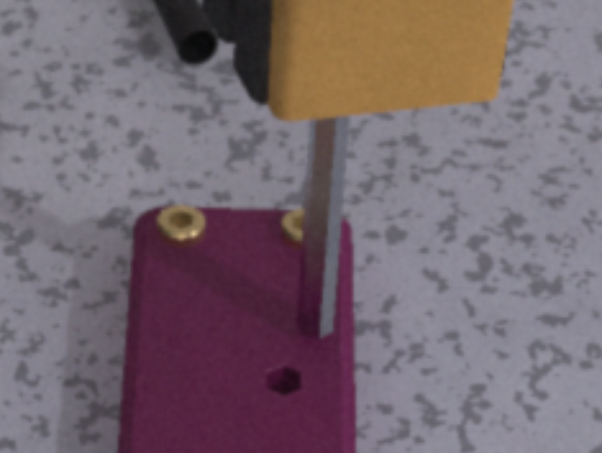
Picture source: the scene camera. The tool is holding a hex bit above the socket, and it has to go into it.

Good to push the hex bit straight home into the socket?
No. Tilt the hex bit's tail end 11° towards the camera, pivoting on its bottom. Roll it 16° clockwise, as seen from its tail end. Move the hex bit 2.9 mm left and 7.1 mm towards the camera. Then slide it straight in.
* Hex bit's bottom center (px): [314, 329]
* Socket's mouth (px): [283, 379]
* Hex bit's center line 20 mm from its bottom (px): [326, 166]
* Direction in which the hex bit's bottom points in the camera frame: [-0.03, 0.72, 0.69]
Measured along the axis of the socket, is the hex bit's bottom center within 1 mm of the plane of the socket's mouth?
Yes
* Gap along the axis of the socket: 0.5 mm
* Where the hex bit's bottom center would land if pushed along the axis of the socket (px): [313, 332]
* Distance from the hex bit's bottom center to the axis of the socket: 7.7 mm
